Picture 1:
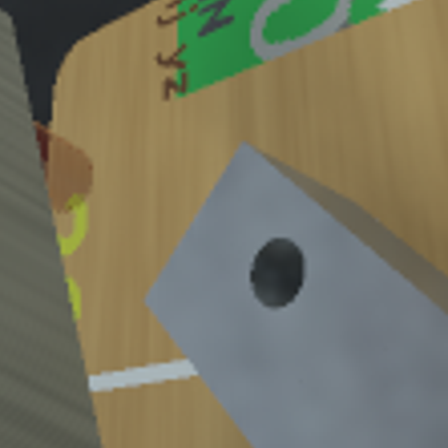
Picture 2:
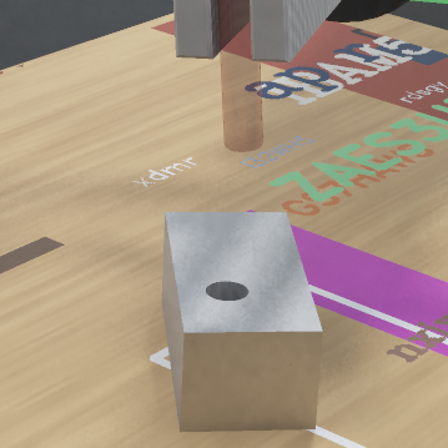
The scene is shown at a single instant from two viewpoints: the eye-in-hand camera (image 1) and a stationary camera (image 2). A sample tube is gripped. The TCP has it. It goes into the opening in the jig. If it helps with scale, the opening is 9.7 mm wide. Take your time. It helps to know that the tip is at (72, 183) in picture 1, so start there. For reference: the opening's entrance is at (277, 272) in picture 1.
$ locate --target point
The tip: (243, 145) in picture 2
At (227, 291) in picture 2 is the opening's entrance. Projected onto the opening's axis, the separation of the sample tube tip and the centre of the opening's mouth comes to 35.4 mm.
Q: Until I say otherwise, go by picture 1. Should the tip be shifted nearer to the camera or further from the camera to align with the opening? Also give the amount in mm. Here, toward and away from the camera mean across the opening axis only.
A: 0.5 mm nearer

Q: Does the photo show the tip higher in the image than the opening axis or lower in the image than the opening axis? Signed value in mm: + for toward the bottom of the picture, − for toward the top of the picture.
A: 1.9

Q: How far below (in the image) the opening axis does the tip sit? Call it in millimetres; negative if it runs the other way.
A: 1.9

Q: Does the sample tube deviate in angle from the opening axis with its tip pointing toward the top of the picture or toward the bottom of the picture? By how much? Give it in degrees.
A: 4° down

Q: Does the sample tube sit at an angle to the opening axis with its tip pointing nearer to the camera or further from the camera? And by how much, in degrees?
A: 4° further
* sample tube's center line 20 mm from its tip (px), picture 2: (240, 58)
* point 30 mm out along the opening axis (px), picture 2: (233, 168)
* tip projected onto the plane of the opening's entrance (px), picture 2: (235, 291)
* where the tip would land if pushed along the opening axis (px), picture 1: (269, 284)
